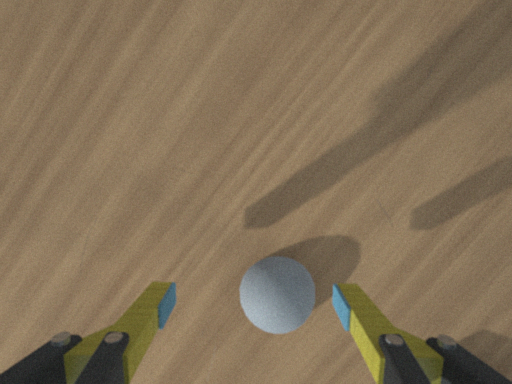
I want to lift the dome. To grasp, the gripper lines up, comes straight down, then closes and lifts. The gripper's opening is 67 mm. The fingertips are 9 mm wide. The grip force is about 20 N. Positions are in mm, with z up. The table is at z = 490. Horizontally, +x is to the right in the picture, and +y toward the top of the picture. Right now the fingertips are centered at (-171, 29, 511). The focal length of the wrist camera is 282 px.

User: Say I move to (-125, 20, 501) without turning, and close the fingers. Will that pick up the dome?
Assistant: No.

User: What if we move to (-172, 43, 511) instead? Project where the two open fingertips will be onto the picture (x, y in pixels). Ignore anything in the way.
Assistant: (171, 262) and (330, 263)

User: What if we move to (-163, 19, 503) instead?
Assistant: (199, 302) and (343, 303)
